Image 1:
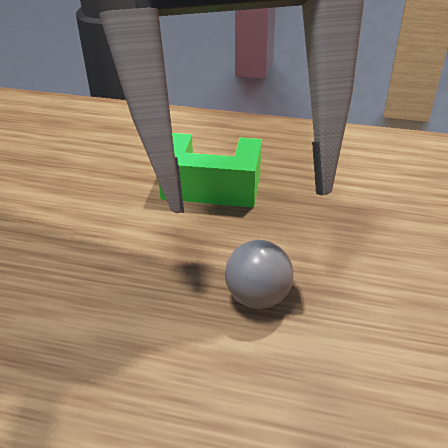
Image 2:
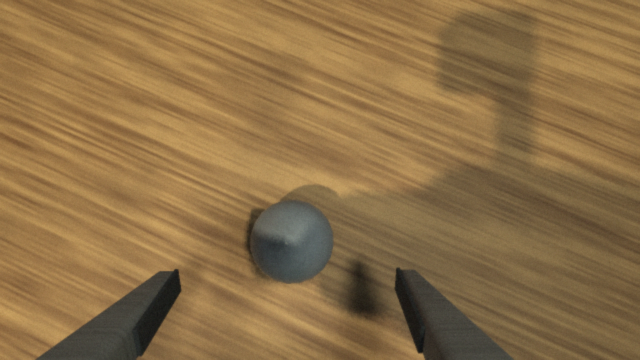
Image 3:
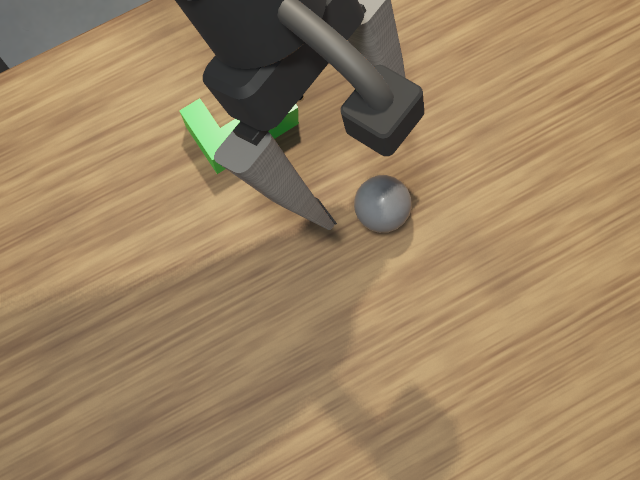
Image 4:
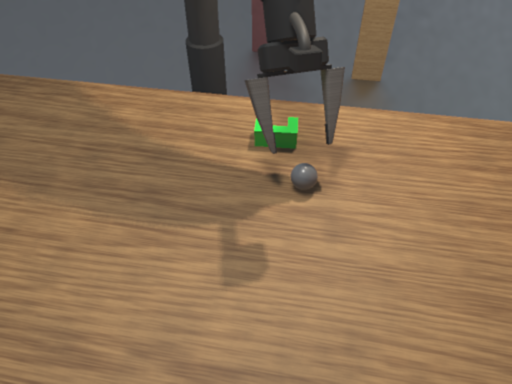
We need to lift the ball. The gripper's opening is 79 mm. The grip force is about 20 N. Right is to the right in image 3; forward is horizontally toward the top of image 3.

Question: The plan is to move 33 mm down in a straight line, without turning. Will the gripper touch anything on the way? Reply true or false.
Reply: false
